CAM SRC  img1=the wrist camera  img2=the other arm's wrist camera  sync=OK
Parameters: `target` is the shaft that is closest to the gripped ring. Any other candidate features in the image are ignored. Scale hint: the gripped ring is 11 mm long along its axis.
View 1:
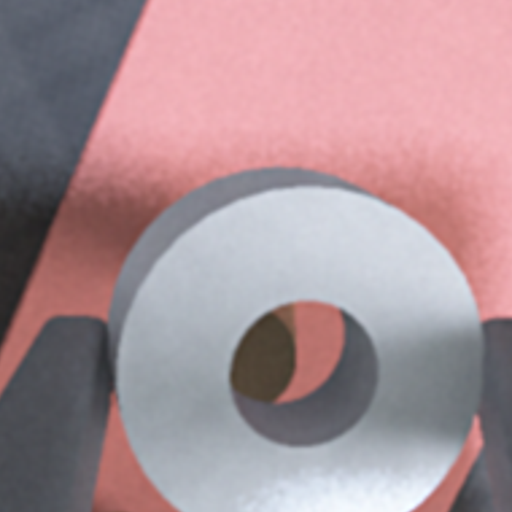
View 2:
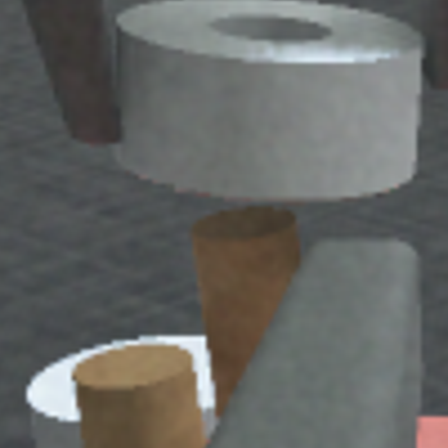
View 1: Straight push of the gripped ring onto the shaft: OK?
No. Tilt the gripped ring's back end 10 deg left, pivoting on its leading end. Shift the gripped ring 2.8 mm left and 2.6 mm down in the image. Then push it straight on.
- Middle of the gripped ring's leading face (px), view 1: [276, 336]
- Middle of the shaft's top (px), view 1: [239, 358]
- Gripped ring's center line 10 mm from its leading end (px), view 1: [301, 370]
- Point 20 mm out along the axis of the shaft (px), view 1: [231, 435]
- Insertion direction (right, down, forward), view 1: [-0.01, -0.29, 0.96]
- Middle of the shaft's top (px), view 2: [243, 223]
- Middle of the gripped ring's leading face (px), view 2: [265, 163]
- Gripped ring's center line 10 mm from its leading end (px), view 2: [270, 43]
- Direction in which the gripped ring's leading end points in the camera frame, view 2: [-0.09, 0.94, 0.34]
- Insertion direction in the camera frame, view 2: [0.07, 0.92, 0.39]
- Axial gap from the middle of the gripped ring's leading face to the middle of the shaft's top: 3.9 mm
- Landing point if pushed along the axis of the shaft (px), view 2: [270, 209]
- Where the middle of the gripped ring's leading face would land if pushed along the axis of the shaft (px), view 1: [276, 324]
